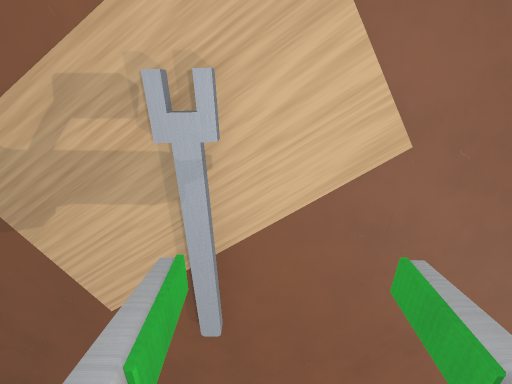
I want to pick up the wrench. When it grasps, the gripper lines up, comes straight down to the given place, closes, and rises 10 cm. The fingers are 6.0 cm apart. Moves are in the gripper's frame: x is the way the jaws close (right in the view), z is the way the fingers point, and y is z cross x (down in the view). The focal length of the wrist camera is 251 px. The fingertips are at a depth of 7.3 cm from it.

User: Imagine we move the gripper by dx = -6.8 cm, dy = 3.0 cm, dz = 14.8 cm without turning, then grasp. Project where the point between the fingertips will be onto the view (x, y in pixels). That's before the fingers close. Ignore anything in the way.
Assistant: (191, 182)

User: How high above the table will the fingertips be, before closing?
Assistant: 2.2 cm

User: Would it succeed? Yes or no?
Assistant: No

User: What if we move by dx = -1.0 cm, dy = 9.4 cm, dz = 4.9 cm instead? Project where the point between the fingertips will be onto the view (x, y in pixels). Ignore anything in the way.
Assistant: (254, 337)

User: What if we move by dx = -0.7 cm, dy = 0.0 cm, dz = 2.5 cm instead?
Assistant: (263, 227)
